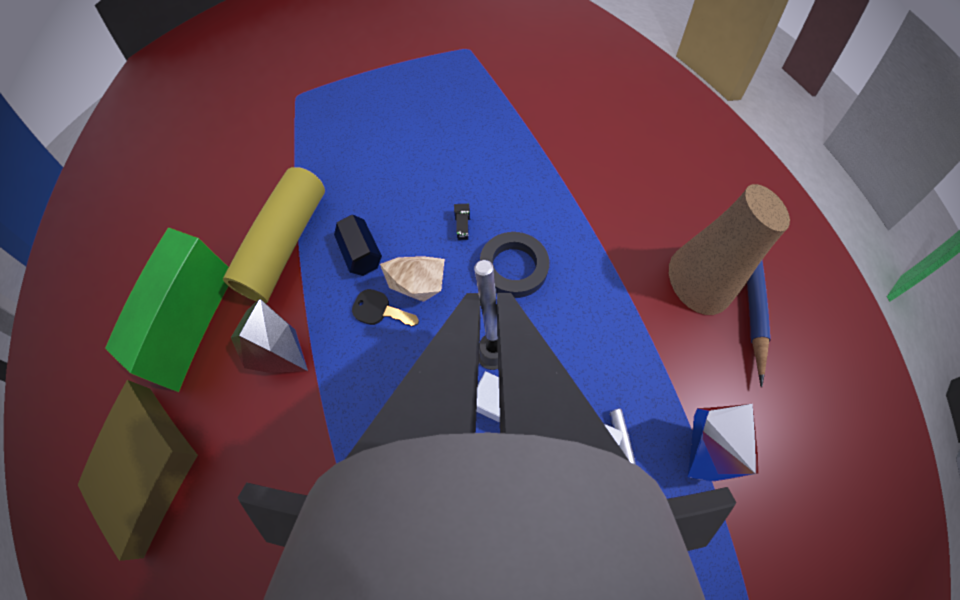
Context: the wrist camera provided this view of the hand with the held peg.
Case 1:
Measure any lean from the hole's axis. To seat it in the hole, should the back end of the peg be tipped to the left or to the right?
right
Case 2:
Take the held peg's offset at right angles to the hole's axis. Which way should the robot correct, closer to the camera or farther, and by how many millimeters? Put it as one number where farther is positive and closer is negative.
-4.6 mm
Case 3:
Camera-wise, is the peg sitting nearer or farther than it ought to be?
farther
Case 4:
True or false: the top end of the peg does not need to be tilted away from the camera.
True
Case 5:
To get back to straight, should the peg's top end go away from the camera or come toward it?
Toward
